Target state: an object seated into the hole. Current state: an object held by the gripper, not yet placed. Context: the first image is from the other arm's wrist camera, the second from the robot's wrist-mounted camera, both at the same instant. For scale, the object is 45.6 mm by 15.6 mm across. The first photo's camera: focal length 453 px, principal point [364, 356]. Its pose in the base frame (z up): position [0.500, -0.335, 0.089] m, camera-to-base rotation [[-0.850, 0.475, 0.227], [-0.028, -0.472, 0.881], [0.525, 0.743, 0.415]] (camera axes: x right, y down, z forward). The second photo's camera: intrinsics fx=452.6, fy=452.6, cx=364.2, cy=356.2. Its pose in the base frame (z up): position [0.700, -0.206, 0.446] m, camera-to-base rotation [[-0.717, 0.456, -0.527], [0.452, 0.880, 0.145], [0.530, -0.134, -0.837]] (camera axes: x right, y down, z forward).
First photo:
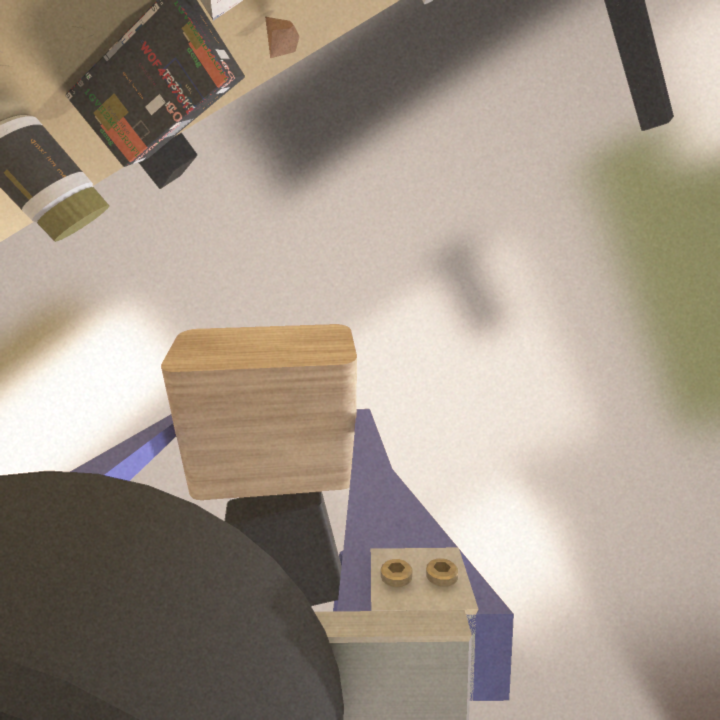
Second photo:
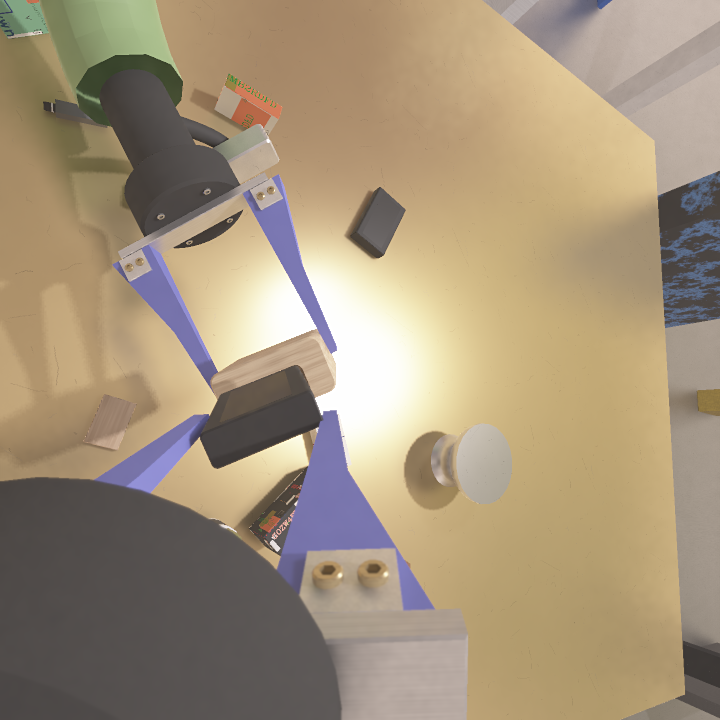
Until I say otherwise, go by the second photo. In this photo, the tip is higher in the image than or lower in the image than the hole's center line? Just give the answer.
Higher
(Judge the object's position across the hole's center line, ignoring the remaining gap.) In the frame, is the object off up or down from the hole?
up
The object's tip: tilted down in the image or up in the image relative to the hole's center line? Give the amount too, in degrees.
1 deg down
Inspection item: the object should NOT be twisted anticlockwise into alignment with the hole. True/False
False
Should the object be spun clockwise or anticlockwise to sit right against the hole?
anticlockwise
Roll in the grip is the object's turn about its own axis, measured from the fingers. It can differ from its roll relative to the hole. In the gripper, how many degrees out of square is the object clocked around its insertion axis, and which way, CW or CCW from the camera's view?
18° CCW
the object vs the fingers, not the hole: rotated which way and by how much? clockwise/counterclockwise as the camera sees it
counterclockwise, 18°
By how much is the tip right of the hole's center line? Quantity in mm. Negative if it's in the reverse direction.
1.1
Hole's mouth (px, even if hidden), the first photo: [263, 461]
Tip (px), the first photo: [273, 501]
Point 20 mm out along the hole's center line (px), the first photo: [267, 493]
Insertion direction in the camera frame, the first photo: [0.02, -0.88, -0.47]
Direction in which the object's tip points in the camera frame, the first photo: [-0.13, -0.84, -0.52]
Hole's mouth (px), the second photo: [267, 393]
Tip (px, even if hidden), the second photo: [263, 392]
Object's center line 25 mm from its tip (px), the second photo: [263, 401]
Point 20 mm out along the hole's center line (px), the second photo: [262, 401]
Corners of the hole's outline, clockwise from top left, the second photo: [221, 393], [299, 362], [312, 393], [235, 424]
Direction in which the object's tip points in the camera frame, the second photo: [-0.22, -0.11, 0.97]
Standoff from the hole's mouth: 20.8 mm
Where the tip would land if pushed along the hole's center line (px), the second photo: [269, 384]
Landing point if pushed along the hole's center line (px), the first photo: [269, 467]
